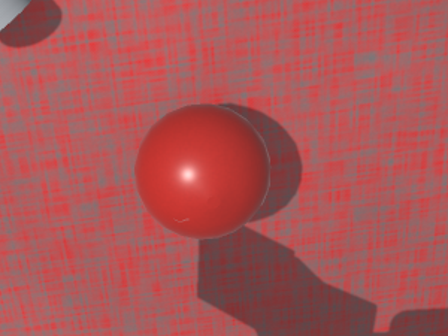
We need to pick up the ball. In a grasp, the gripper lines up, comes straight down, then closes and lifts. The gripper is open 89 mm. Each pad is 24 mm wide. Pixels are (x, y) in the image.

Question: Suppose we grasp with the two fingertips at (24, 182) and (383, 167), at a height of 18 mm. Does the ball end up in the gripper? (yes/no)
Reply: yes
